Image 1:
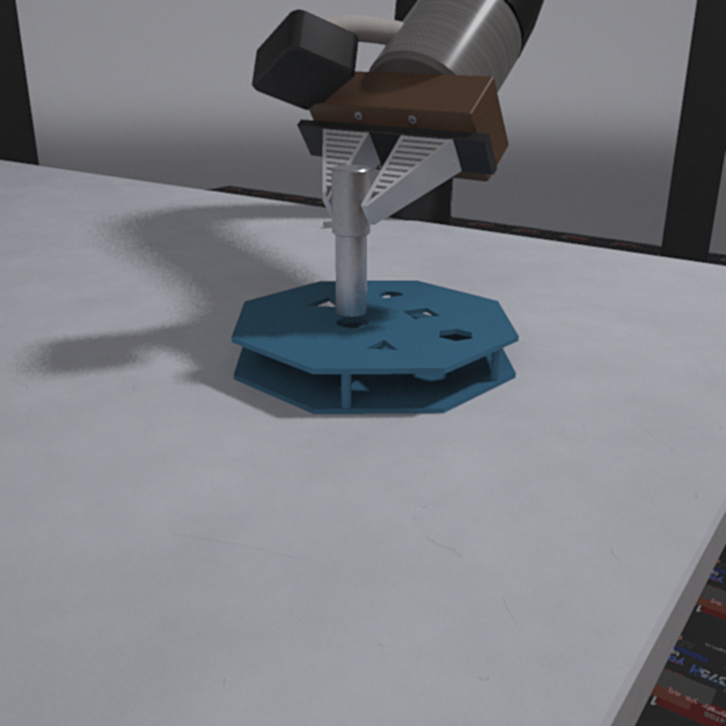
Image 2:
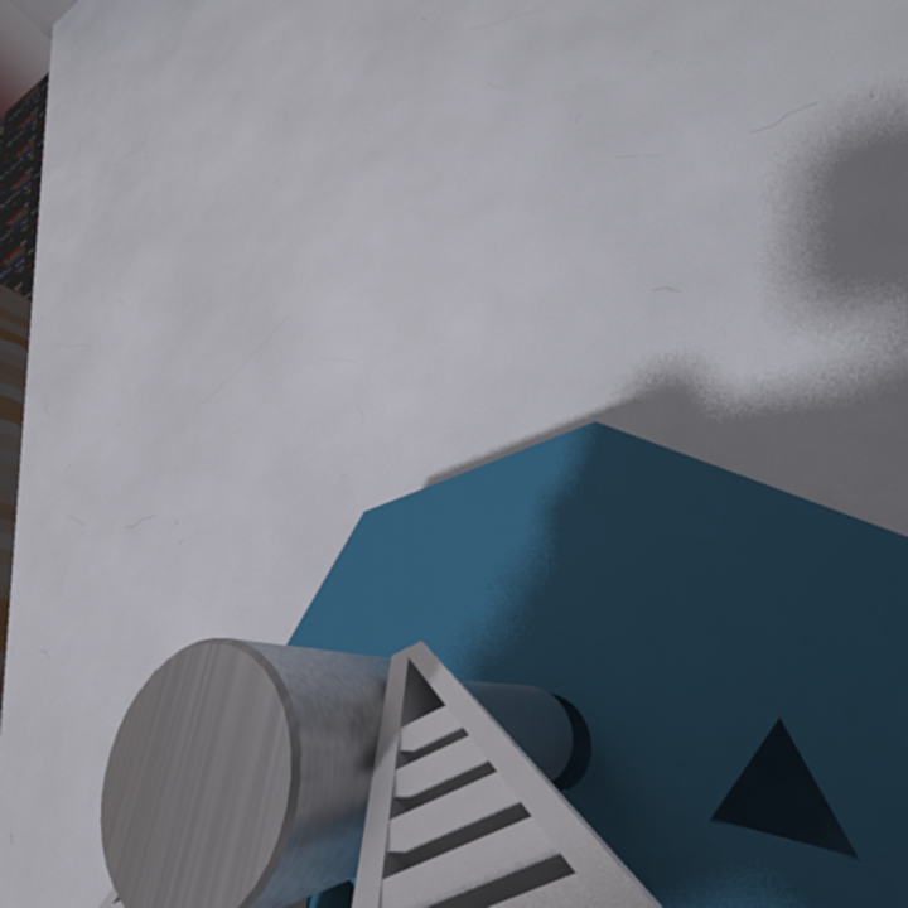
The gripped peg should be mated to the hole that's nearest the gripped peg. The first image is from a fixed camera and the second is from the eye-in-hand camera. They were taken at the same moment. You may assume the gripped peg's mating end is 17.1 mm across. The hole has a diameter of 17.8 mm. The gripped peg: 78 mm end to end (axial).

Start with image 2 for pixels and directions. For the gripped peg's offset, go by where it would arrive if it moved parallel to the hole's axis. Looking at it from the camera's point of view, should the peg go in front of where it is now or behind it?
front
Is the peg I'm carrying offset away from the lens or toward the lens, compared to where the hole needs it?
It's offset away from the lens.
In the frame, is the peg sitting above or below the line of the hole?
Above
